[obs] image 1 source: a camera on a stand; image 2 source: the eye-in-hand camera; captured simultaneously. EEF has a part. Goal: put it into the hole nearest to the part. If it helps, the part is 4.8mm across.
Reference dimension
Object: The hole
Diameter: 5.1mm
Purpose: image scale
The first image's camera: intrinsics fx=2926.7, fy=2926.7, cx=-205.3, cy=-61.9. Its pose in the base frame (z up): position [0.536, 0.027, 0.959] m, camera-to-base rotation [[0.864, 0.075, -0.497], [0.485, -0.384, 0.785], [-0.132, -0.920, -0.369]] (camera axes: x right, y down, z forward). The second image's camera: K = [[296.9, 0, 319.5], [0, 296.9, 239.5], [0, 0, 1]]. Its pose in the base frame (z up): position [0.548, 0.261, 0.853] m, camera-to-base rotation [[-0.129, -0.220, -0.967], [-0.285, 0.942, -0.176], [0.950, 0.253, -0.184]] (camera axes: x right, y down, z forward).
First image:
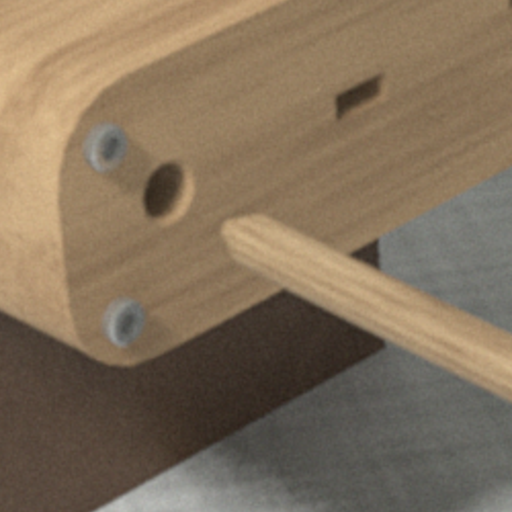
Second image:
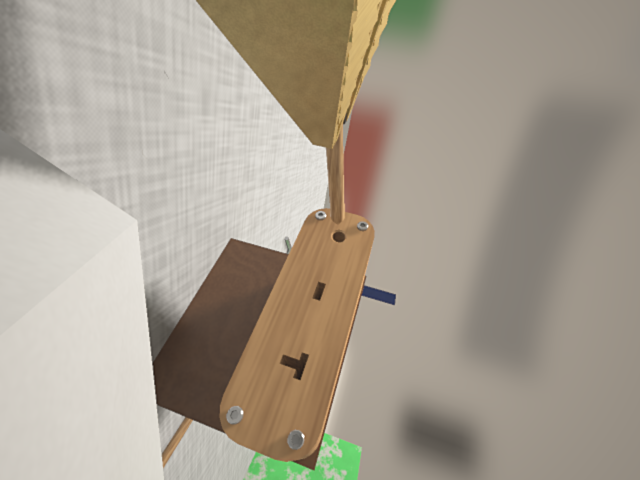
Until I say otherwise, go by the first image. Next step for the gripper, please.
Swing the part's back end 2.4° toward the top of the picture and 3.7° to the near side, pivoting on its tip. Shift the part 1 mm toward the top of the picture. Then push it straight in.
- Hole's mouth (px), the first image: (168, 192)
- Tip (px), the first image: (228, 228)
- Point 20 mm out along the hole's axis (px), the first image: (334, 263)
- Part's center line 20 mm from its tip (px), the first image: (406, 316)
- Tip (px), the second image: (337, 222)
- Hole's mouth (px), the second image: (339, 236)
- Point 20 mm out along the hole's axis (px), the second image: (342, 199)
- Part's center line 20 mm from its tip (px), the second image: (336, 181)
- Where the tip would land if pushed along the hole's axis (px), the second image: (336, 235)
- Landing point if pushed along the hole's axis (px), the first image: (167, 202)

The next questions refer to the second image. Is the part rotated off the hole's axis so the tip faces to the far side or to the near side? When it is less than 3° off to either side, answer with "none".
none
